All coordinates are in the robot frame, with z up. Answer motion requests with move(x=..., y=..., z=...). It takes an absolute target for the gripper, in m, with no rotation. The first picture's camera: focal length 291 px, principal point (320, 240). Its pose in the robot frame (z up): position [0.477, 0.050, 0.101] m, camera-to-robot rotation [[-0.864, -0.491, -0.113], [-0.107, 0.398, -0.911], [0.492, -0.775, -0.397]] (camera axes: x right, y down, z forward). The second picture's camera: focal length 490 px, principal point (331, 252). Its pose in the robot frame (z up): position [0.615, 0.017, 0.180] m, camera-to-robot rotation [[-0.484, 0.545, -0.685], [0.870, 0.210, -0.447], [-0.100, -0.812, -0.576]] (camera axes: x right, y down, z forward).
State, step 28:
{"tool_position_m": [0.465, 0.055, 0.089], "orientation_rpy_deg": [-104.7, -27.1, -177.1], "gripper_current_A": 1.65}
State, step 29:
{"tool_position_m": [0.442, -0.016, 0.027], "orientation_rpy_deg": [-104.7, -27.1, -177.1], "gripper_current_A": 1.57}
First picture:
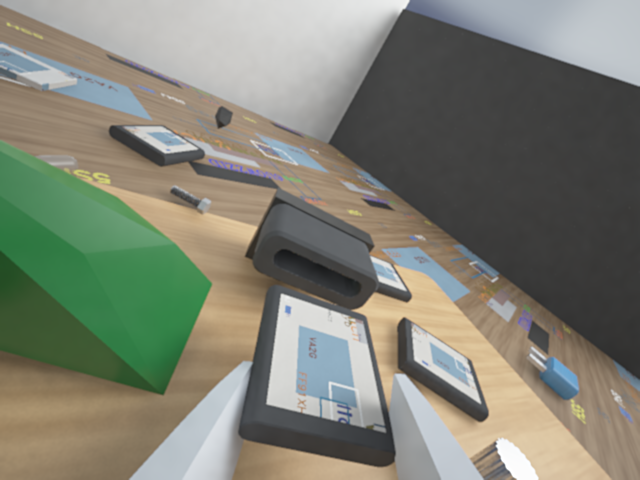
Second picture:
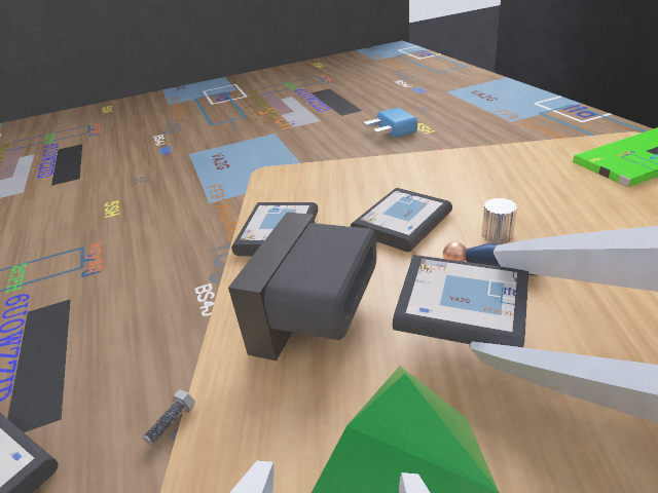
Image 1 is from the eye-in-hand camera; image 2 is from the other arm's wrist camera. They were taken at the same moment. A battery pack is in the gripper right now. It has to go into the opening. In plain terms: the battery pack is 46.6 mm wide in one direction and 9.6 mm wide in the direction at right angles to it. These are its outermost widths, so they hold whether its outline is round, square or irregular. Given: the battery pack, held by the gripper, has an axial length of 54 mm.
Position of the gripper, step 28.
[0.465, 0.055, 0.089]
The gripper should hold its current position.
move(x=0.442, y=-0.016, z=0.027)
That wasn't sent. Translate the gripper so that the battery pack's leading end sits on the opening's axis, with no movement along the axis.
move(x=0.442, y=-0.016, z=0.029)
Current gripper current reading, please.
1.57 A
